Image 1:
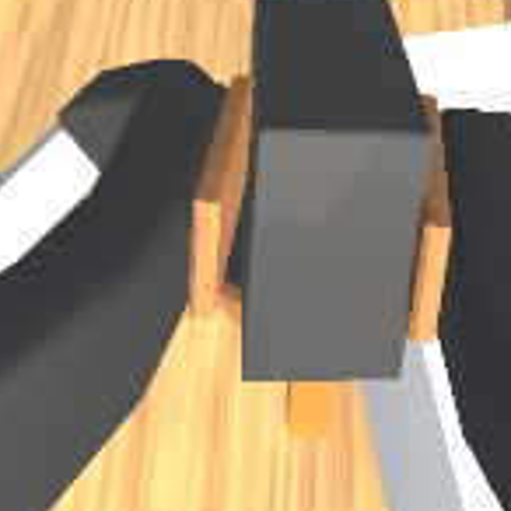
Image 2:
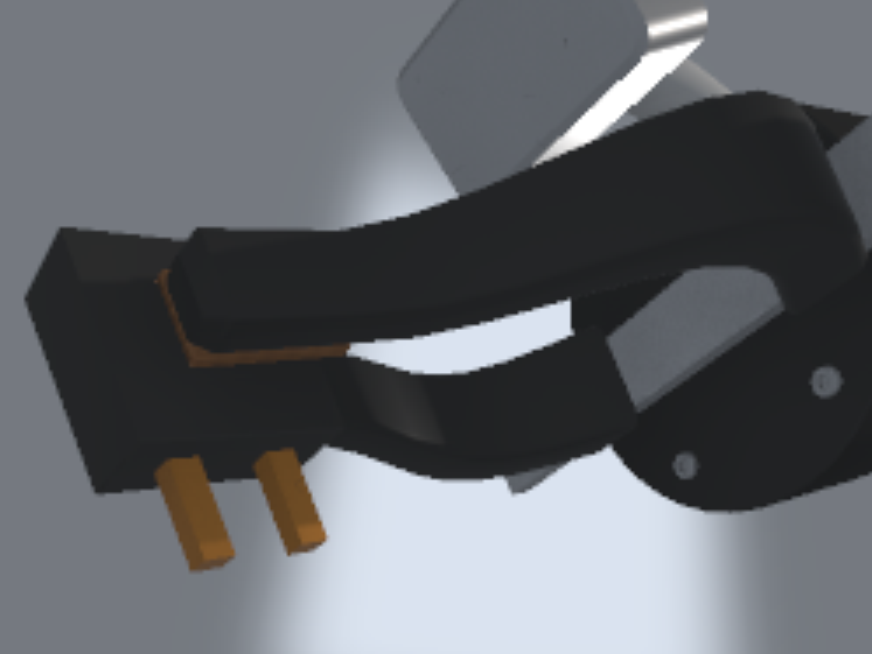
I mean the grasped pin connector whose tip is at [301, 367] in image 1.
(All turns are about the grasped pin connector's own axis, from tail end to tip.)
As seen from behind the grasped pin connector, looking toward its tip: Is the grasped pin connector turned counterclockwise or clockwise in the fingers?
counterclockwise

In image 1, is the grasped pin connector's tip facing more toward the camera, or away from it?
away

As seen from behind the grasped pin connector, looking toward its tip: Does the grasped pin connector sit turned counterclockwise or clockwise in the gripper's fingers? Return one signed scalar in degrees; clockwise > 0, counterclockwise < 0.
-8
